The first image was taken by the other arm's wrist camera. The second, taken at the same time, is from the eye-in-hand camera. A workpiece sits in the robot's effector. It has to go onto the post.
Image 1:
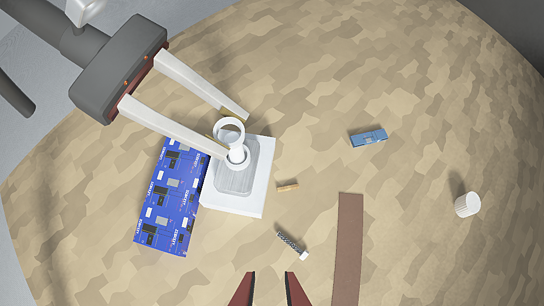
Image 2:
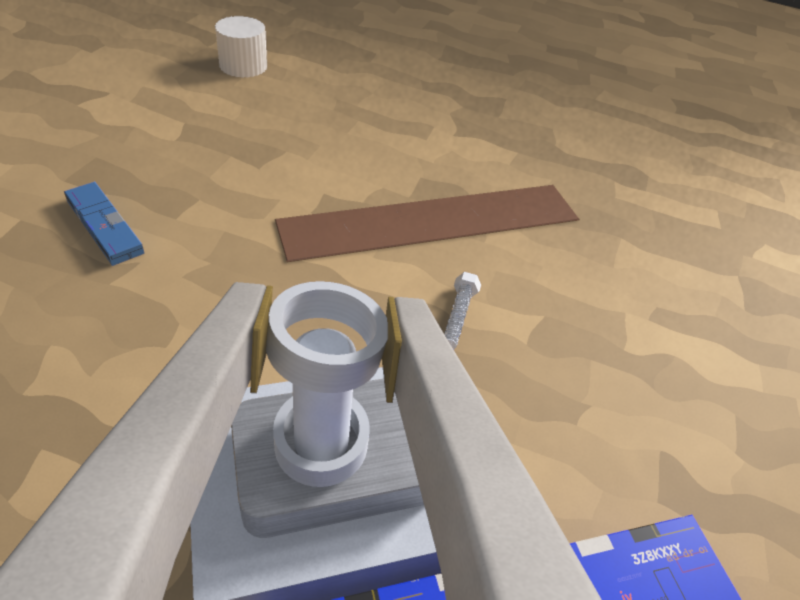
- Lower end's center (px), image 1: (229, 135)
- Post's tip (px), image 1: (232, 137)
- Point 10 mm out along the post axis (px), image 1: (231, 133)
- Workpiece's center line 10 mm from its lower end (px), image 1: (228, 131)
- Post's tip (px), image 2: (324, 348)
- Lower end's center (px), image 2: (324, 349)
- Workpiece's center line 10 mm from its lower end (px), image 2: (329, 324)
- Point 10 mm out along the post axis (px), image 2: (324, 326)
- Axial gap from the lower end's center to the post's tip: 3.9 mm
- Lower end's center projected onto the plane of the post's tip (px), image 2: (324, 357)
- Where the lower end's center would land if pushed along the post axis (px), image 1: (230, 137)

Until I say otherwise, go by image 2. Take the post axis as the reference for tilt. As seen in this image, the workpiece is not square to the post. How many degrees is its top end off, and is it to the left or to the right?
7 degrees, to the right

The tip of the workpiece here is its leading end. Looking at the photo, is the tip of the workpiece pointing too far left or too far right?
It's pointing too far left.

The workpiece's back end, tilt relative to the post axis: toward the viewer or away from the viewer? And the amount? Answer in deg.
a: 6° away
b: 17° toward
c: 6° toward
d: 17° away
a

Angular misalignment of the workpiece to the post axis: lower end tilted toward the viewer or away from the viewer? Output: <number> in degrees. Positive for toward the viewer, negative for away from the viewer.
6

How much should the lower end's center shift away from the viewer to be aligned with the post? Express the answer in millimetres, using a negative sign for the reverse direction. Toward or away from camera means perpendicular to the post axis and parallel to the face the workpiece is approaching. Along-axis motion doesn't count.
3.2

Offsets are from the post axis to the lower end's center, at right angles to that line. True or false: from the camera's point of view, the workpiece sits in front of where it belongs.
True

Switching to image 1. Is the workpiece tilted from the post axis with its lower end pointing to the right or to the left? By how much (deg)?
Left, 1°

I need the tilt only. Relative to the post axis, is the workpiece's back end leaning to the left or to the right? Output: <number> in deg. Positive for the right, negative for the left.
1

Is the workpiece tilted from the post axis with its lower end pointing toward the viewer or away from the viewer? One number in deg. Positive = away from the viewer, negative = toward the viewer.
10

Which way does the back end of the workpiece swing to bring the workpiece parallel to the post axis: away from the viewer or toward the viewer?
Away
